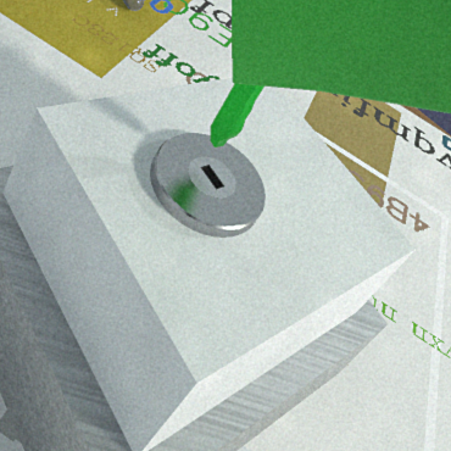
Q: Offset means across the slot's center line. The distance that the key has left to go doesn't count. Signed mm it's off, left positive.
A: 3.5 mm
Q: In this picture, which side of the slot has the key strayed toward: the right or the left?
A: It has strayed toward the left.
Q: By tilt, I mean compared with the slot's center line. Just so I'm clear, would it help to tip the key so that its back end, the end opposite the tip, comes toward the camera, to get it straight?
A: No
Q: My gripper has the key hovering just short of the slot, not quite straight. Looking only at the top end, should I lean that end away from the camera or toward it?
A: Away from the camera.
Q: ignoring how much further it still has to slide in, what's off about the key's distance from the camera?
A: it's too far
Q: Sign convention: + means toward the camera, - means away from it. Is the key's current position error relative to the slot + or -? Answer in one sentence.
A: The error is -.
